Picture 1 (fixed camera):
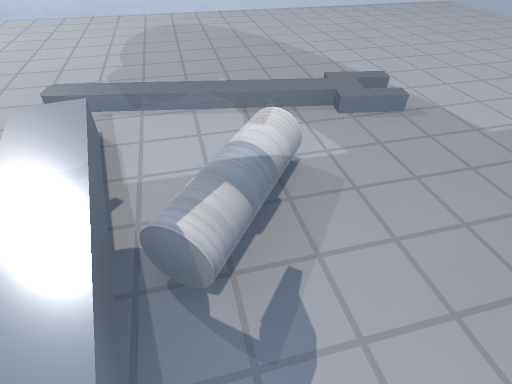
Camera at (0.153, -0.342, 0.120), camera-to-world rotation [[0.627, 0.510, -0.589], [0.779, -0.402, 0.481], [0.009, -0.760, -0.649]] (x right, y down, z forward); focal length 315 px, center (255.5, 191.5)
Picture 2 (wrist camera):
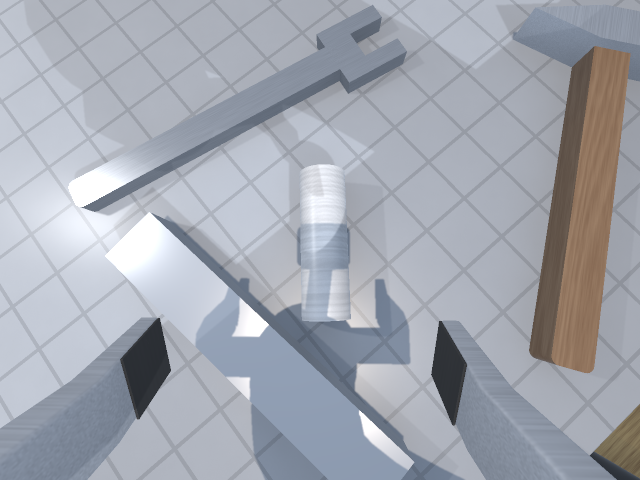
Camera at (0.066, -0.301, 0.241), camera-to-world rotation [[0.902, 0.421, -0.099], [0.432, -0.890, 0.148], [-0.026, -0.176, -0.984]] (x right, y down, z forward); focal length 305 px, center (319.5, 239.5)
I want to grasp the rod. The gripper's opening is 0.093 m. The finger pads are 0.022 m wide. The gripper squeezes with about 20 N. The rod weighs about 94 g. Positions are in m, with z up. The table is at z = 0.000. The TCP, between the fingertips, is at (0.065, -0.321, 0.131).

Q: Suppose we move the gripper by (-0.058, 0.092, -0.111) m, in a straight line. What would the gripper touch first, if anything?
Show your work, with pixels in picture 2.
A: Path of the gripper's tip: (298, 346) to (298, 175)
Height above the table: 0.131 m to 0.020 m
Nothing is in the way.
Answer: Nothing
